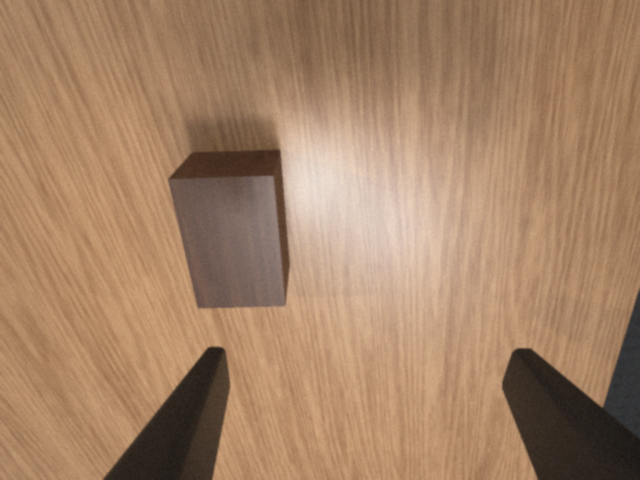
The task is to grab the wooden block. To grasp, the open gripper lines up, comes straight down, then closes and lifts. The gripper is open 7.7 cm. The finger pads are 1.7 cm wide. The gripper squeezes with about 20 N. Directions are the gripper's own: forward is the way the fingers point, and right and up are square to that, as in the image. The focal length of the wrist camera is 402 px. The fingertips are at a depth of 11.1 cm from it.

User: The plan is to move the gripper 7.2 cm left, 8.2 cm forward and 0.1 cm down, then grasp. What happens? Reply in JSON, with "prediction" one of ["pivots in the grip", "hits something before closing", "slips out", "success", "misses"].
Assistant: {"prediction": "hits something before closing"}
